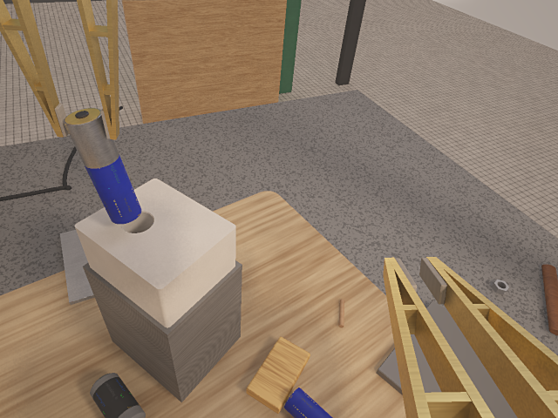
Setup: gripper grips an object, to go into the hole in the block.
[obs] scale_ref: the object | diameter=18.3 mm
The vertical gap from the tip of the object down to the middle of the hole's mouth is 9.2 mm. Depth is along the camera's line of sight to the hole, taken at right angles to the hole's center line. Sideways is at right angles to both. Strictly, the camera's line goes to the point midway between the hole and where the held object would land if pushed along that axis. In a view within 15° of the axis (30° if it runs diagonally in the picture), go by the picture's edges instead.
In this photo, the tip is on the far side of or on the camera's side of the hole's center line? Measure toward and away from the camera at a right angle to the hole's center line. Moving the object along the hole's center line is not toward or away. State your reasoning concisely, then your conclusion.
Tip at x=126, y=214, hole at x=137, y=221
Gap along the axis ≈ 9.2 mm
Pushed straight in, it lands at x=129, y=225
Its miss has a component of 1.7 px towards the camera
Scale that way ≈ 1.1 px/mm
Offset = 1.7 / 1.1 = 1.5 mm
Answer: camera's side
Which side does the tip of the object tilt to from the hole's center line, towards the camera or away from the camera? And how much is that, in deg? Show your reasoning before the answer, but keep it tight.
If it were straight, the object would be seen about 49° from end-on
It's seen about 54° from end-on
Its upper end leans 54 - 49 = 5° away from the camera, so its tip points towards the camera
Answer: towards, 5°
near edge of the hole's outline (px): x=140, y=231
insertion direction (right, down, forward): [-0.09, 0.75, 0.66]
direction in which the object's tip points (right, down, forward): [0.07, 0.77, 0.64]
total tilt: 9°
